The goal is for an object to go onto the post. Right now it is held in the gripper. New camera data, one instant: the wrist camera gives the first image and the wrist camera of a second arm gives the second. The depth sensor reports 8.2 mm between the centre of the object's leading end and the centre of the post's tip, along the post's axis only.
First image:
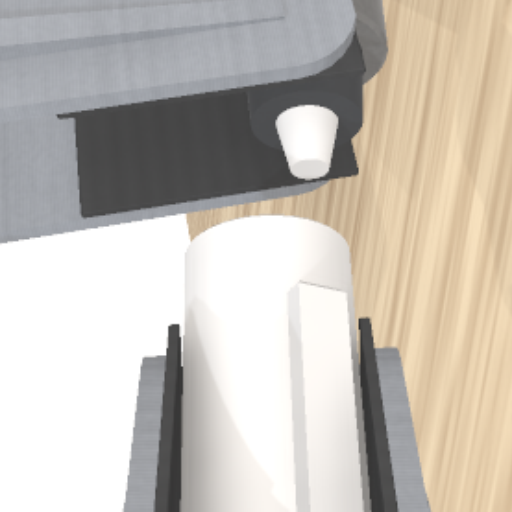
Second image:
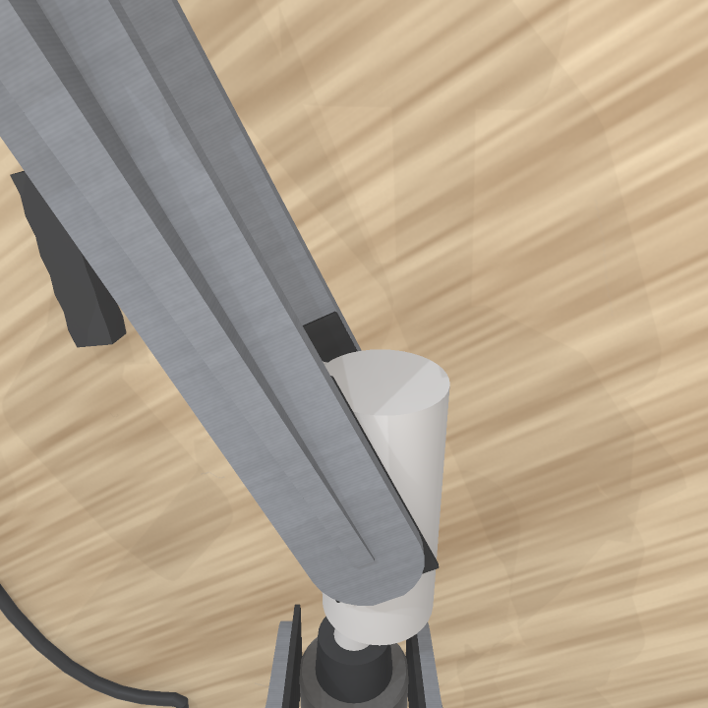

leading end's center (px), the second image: (377, 599)
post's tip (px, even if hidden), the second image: (354, 609)

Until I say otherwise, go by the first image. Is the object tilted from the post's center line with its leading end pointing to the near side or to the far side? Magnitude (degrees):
0°

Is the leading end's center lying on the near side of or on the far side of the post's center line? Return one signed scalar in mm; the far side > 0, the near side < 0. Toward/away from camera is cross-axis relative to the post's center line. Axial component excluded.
4

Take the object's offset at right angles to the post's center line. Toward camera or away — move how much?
4 mm toward the camera.
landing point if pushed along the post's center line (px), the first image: (265, 188)
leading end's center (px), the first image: (267, 254)
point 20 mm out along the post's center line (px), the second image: (354, 524)
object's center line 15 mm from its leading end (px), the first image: (271, 389)
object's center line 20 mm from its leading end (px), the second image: (379, 506)
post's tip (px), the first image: (309, 169)

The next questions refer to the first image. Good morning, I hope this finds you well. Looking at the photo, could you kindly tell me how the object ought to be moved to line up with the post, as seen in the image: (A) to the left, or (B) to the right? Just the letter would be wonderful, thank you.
B

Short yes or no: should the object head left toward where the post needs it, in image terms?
No
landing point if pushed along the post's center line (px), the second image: (376, 633)
